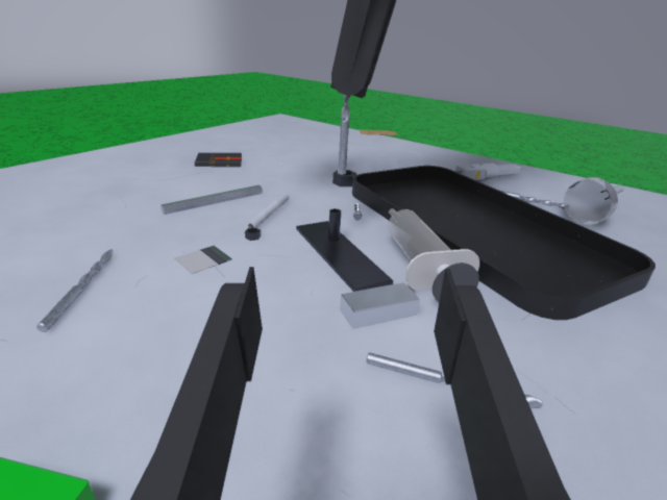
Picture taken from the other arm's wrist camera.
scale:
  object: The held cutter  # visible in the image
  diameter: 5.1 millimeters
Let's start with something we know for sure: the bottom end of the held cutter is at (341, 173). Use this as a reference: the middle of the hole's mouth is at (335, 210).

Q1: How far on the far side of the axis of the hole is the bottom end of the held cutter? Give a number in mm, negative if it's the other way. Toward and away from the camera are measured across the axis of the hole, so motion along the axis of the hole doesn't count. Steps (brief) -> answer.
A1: Lower end at (341, 173), hole at (335, 210)
Gap along the axis ≈ 25.0 mm
Pushed straight in, it lands at (339, 210)
Its miss has a component of 0.6 px farther from the camera
Scale that way ≈ 0.61 px/mm
Offset = 0.6 / 0.61 = 1.0 mm
Answer: 1.0
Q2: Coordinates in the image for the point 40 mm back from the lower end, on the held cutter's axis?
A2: (345, 107)
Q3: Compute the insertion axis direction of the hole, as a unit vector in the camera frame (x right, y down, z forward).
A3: [-0.05, 0.88, 0.48]
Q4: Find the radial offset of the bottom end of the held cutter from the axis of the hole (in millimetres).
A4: 2.8 mm
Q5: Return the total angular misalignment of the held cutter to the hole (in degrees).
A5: 3°
